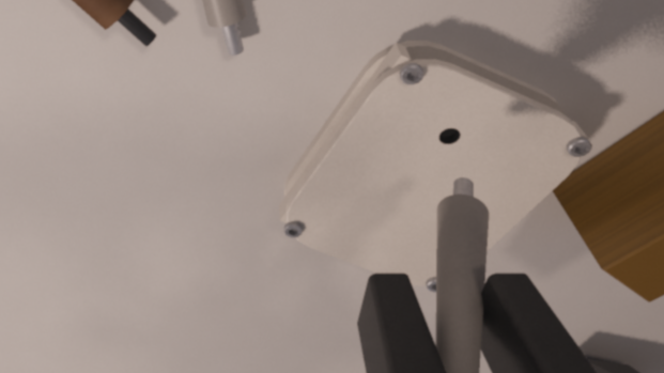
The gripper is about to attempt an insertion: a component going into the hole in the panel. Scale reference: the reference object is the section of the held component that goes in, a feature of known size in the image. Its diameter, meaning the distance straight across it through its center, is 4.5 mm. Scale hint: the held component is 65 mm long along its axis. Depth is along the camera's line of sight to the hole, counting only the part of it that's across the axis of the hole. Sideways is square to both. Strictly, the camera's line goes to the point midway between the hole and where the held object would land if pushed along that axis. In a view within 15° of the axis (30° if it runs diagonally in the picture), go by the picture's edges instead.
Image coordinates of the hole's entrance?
(449, 136)
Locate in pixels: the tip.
(463, 184)
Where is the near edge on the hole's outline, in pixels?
(446, 129)
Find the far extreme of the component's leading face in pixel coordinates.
(466, 191)
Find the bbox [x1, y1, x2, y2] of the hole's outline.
[439, 128, 459, 143]
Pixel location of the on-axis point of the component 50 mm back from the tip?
(457, 357)
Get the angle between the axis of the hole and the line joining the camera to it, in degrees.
40°
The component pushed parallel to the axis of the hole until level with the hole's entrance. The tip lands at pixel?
(439, 131)
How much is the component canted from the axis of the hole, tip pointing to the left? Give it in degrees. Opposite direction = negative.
-15
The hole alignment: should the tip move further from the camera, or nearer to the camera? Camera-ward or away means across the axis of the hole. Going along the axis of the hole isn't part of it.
Further
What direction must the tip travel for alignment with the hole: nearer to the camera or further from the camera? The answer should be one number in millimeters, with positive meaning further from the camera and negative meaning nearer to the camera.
2.6
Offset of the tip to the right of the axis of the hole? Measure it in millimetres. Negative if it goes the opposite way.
-1.8
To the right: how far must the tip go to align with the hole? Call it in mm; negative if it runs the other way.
1.8
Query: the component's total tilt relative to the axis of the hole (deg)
17°
